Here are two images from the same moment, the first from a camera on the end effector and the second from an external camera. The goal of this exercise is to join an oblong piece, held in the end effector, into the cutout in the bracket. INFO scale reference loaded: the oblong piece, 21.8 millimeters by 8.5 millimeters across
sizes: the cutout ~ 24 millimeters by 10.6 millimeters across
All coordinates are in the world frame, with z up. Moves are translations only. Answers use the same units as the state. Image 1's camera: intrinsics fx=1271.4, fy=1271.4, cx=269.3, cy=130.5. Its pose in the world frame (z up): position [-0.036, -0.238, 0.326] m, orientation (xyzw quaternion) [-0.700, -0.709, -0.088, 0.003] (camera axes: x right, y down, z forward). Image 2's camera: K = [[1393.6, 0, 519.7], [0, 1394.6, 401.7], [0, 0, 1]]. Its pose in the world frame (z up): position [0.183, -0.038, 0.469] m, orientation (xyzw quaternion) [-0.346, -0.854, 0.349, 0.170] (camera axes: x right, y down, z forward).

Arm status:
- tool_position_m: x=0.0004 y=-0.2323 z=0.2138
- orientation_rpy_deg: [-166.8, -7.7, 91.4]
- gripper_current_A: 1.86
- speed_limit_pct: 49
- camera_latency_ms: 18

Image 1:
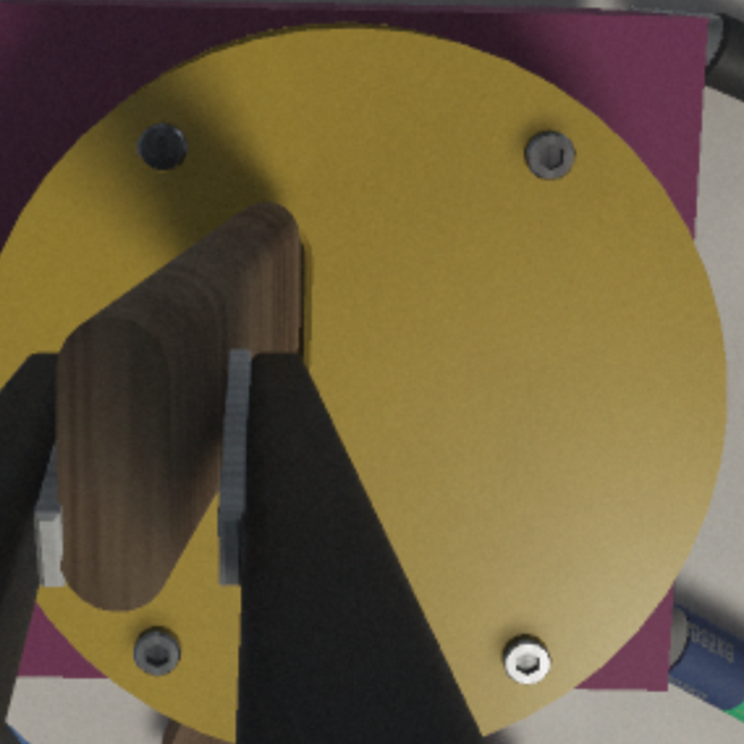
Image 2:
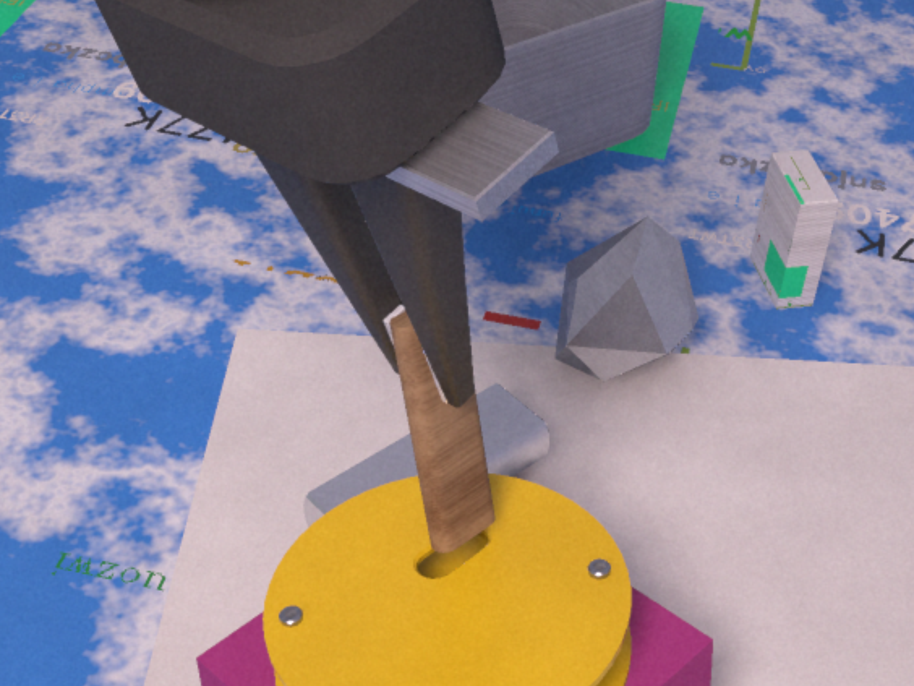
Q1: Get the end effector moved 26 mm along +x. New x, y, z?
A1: x=0.0264 y=-0.2323 z=0.2138
